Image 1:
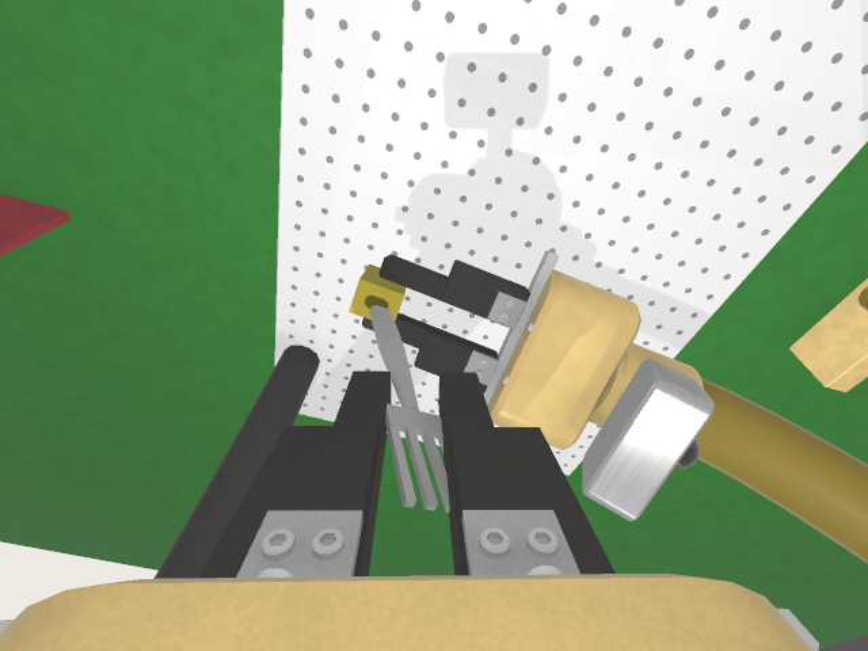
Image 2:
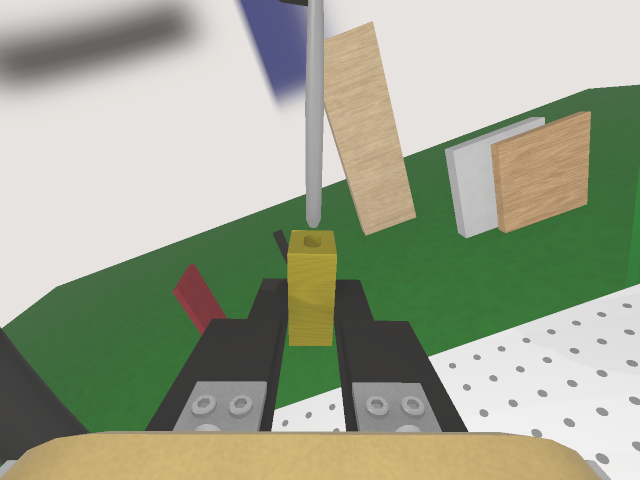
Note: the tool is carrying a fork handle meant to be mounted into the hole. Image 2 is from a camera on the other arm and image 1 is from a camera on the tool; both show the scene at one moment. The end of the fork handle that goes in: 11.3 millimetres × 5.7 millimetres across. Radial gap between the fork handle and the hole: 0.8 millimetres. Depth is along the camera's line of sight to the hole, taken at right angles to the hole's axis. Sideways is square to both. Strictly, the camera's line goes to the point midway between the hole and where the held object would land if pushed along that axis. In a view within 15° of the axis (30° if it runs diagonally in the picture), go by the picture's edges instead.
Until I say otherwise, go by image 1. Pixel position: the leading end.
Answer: (379, 309)
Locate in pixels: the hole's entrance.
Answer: (376, 303)
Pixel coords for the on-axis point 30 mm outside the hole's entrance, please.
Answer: (369, 320)
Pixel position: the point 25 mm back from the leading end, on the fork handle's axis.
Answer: (385, 328)
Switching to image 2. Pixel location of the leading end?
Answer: (313, 223)
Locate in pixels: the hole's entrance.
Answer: (312, 241)
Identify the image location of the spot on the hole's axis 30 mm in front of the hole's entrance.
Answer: (313, 169)
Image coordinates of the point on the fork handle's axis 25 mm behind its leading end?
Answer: (314, 164)
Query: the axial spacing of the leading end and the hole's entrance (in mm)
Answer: 9.0
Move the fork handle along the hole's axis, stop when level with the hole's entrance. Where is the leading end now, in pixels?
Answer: (313, 243)
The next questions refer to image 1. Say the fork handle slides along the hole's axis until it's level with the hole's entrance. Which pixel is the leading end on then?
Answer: (381, 304)
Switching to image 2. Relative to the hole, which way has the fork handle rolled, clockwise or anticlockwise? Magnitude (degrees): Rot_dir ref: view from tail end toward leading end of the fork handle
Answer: 2° clockwise
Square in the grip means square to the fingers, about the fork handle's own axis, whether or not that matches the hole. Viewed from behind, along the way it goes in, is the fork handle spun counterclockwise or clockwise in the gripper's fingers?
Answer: clockwise
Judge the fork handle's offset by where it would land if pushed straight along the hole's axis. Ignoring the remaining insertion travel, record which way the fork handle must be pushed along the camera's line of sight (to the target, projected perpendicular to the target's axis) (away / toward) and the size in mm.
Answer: Away, 2.5 mm
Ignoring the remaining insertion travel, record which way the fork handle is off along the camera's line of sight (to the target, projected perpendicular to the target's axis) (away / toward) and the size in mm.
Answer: Toward, 2.5 mm
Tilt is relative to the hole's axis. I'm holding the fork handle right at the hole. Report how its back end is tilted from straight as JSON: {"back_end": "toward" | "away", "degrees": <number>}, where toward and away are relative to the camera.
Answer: {"back_end": "toward", "degrees": 12}
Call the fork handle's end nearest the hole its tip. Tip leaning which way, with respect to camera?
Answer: Away from the camera.
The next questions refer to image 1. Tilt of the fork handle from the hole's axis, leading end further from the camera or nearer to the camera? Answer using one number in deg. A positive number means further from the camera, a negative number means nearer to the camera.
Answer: 0
